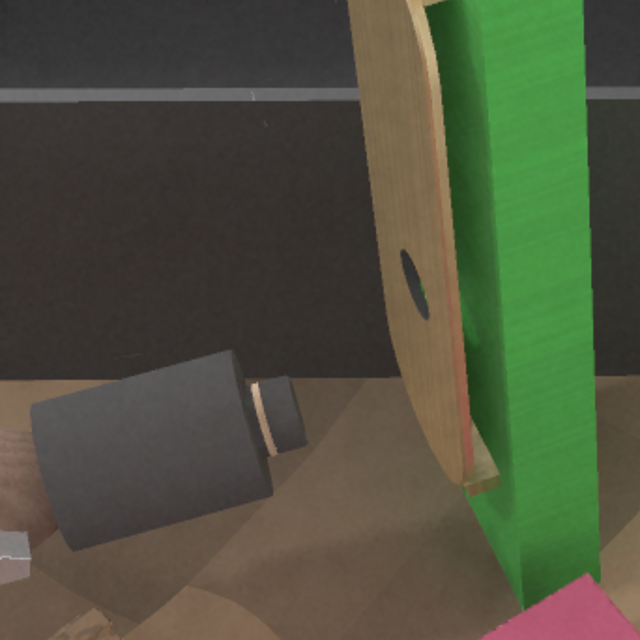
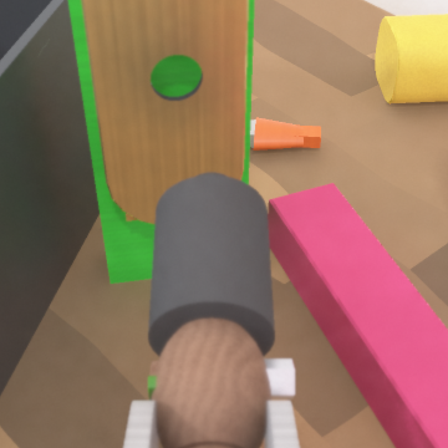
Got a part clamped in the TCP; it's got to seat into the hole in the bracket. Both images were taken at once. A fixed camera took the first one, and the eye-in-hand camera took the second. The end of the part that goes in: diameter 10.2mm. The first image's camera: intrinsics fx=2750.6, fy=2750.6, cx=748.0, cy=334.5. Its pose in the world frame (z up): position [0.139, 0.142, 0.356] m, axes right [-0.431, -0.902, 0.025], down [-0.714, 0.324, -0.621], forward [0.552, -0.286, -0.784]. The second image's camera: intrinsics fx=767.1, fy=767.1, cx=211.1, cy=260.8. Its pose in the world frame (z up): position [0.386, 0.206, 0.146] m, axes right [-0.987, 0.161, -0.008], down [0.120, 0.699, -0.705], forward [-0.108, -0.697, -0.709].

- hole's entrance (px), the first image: (414, 285)
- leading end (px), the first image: (298, 410)
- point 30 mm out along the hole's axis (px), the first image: (205, 356)
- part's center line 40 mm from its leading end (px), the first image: (12, 489)
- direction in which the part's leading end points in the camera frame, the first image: [0.96, -0.27, 0.11]
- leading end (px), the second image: (211, 190)
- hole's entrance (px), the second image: (176, 78)
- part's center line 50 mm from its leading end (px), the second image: (211, 425)
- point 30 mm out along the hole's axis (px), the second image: (199, 171)
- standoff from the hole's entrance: 19.7 mm
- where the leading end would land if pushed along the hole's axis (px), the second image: (196, 131)
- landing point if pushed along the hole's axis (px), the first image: (431, 363)
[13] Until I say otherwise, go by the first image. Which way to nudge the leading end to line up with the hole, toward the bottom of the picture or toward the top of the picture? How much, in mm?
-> up, 11.1 mm
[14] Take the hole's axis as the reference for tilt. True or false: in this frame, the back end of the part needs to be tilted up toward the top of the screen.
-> False
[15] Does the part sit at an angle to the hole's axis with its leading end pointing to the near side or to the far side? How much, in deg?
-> near side, 10 deg
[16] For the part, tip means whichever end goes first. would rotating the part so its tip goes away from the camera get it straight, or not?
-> yes
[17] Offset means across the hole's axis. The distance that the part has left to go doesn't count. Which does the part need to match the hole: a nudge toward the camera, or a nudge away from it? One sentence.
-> It needs a nudge toward the camera.
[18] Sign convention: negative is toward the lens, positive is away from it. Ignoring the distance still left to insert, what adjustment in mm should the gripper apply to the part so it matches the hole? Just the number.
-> -8.2
